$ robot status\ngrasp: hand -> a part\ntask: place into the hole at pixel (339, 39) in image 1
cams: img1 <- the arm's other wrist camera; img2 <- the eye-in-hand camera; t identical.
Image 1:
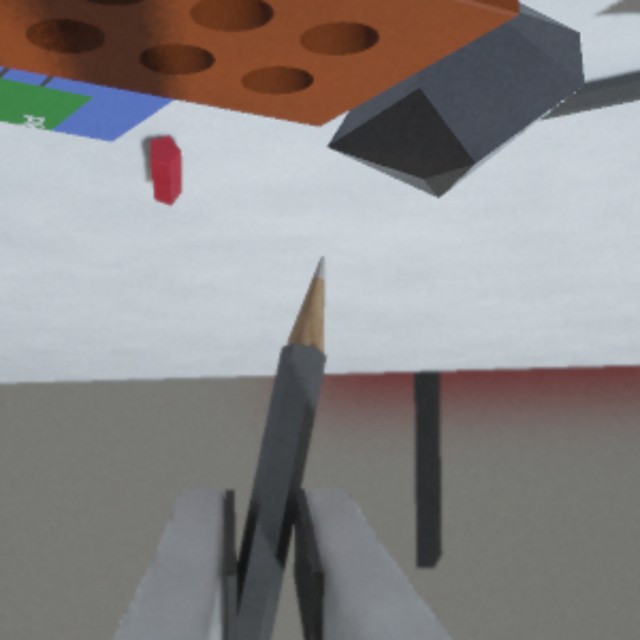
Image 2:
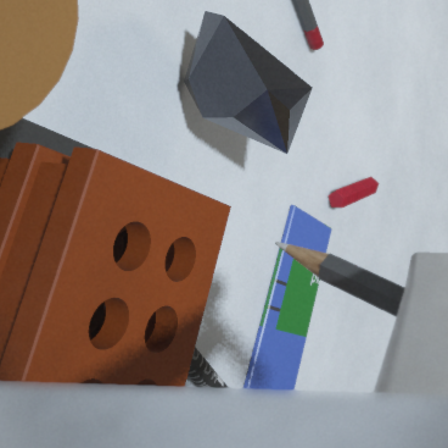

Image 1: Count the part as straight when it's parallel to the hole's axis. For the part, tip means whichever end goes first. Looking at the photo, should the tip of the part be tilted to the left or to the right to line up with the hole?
To the left.
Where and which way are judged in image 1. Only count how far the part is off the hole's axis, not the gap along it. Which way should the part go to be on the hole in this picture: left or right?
right
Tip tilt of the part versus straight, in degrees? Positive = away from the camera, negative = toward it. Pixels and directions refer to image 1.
+10.1°
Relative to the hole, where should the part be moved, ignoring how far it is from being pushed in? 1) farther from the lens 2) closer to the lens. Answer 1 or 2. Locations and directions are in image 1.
2
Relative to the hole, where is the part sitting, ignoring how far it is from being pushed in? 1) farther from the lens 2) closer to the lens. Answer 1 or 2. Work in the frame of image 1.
1
